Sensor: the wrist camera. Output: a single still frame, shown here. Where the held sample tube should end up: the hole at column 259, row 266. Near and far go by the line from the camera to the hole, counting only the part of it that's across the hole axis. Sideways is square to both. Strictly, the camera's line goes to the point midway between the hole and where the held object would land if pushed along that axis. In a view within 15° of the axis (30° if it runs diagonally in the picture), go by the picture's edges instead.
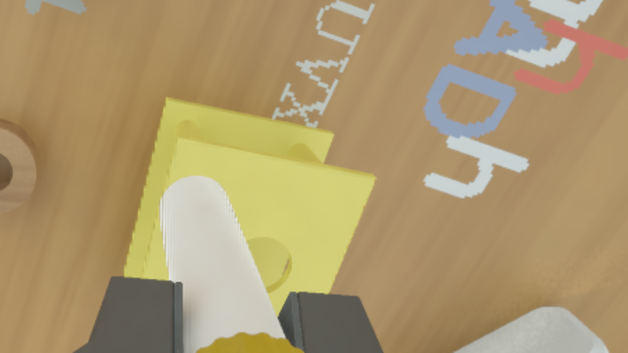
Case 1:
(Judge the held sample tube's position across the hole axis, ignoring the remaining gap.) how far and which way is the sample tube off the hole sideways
7.1 mm left
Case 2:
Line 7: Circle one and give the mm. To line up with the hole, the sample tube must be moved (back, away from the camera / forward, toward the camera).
Back, away from the camera, 20.2 mm
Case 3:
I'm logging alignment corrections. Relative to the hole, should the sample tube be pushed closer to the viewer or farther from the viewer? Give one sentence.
It should be pushed farther from the viewer.
